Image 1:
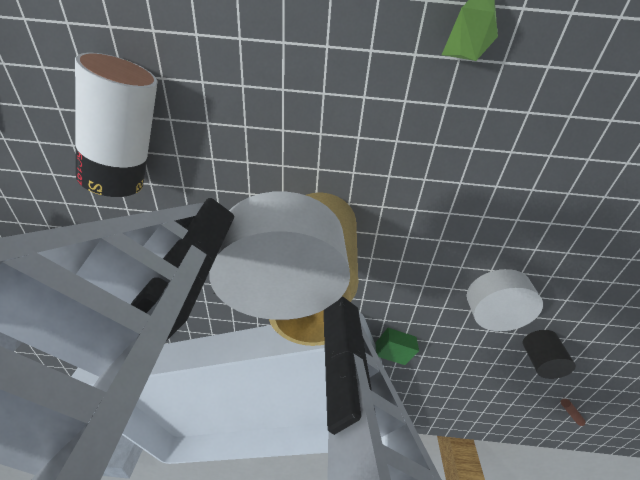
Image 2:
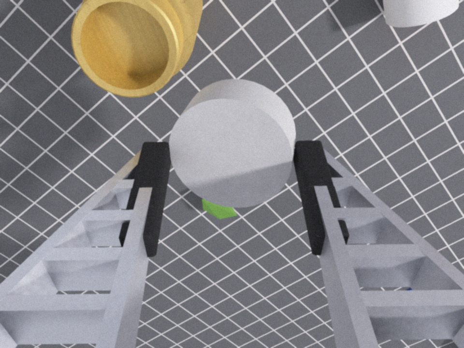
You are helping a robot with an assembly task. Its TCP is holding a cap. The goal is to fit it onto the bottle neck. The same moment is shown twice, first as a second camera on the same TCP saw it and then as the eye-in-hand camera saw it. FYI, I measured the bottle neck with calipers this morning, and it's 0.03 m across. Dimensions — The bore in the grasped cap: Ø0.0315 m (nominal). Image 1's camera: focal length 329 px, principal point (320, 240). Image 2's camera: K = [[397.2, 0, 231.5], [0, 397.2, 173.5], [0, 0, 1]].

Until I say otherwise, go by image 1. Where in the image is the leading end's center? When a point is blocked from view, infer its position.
(282, 240)
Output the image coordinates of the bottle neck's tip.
(308, 321)
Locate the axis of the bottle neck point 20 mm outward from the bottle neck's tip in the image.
(302, 371)
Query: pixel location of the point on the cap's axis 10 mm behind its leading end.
(281, 267)
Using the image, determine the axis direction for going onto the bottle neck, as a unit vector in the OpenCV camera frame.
[0.07, -0.59, 0.80]
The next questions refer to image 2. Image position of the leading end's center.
(238, 133)
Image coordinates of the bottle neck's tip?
(125, 48)
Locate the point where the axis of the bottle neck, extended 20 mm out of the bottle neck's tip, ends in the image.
(107, 73)
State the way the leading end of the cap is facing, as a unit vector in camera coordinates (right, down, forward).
[0.19, -0.54, 0.82]
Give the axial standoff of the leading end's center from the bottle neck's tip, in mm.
4.9 mm
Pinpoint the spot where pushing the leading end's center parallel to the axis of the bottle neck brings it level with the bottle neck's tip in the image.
(238, 125)
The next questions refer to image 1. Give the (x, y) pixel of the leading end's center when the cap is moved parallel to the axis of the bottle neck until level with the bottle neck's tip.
(284, 230)
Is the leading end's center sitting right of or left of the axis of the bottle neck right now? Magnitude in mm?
left, 12.9 mm
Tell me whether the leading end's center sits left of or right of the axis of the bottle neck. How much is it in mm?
left, 12.9 mm
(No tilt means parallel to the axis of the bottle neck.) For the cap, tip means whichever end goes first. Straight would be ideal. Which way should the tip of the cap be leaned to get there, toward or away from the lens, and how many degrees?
Away from the lens, 7°
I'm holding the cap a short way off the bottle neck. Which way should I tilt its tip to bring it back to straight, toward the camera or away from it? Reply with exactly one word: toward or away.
away
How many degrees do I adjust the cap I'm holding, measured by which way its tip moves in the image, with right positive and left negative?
9°
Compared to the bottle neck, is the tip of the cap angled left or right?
Left.
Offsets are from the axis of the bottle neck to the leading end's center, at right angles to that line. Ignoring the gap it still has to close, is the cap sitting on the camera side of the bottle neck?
Yes
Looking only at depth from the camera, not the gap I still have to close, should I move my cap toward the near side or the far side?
Toward the far side.
